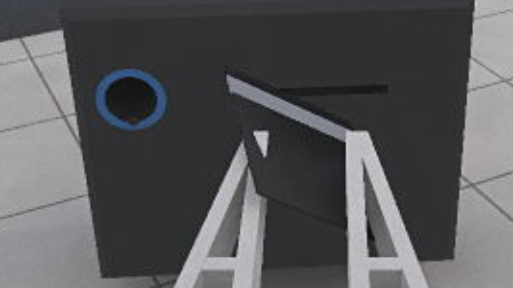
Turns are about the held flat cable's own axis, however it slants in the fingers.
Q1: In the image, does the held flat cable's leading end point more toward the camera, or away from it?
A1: away
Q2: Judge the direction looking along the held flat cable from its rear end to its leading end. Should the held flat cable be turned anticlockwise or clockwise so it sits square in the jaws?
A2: anticlockwise
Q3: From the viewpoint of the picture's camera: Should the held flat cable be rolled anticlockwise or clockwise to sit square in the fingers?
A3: anticlockwise
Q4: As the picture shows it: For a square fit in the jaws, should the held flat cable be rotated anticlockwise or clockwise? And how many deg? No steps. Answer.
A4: 31° anticlockwise
